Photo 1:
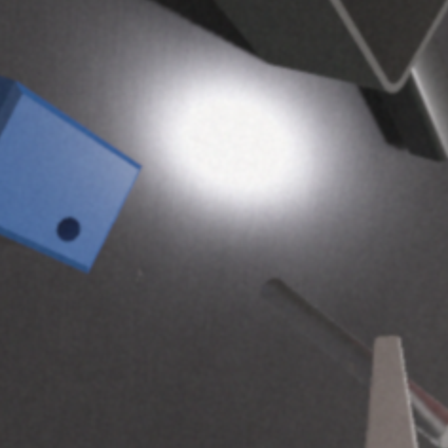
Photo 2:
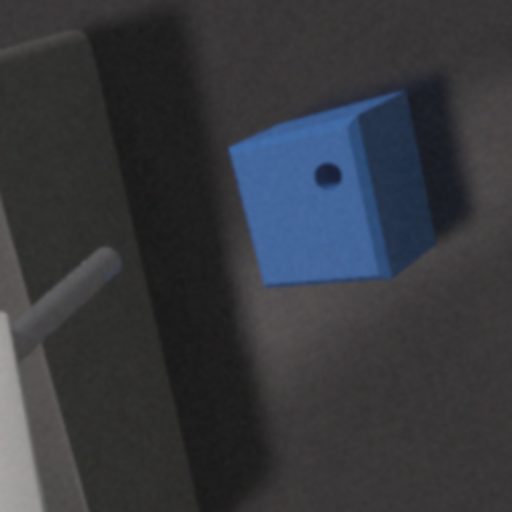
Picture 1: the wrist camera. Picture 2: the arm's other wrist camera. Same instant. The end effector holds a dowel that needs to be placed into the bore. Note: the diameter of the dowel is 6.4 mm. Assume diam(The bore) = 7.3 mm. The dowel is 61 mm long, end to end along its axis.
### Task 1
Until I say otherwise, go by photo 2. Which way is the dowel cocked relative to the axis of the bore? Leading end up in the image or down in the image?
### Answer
up

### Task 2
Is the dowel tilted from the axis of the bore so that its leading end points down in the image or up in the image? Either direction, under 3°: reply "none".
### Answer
up

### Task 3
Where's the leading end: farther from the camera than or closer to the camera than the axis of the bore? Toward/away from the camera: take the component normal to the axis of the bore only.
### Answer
farther

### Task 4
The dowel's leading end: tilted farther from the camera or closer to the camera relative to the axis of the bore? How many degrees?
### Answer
farther, 7°

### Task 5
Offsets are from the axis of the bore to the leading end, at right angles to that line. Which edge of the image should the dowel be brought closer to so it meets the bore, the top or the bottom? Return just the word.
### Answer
bottom

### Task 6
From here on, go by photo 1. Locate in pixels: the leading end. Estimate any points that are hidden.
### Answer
(272, 289)

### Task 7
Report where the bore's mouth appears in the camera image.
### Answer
(68, 229)

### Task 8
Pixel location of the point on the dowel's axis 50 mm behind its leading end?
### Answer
(412, 402)

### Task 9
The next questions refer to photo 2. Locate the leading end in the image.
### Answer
(108, 260)

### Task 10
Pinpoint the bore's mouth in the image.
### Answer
(327, 176)

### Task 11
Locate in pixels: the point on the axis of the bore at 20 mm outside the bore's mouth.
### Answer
(286, 200)

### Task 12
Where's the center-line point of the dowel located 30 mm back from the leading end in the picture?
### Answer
(32, 327)

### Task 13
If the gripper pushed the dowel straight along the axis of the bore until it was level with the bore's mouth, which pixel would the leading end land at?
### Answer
(288, 165)

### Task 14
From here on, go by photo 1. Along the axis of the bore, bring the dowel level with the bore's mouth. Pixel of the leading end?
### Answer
(98, 207)
